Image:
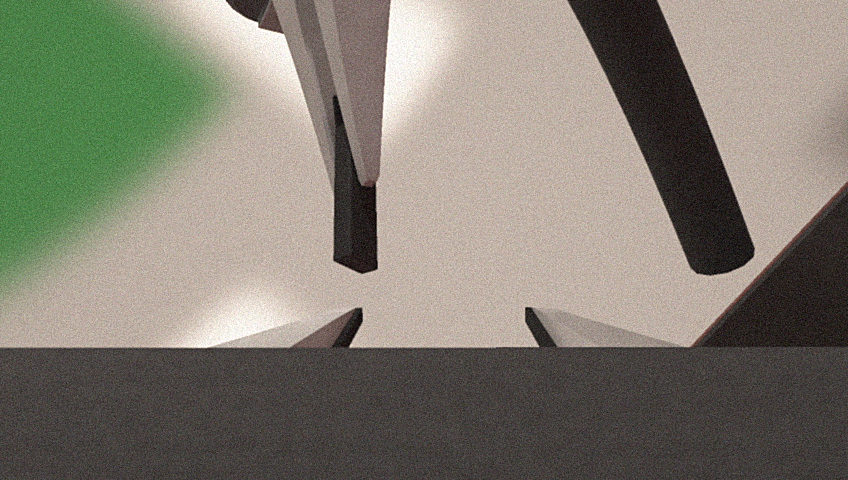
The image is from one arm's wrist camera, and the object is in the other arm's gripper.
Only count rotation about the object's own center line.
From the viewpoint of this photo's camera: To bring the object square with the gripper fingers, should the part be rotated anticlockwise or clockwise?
anticlockwise

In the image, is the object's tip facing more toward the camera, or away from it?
toward

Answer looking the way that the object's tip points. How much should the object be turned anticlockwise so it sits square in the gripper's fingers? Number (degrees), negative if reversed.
-28.7

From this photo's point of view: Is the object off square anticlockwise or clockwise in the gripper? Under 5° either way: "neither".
clockwise
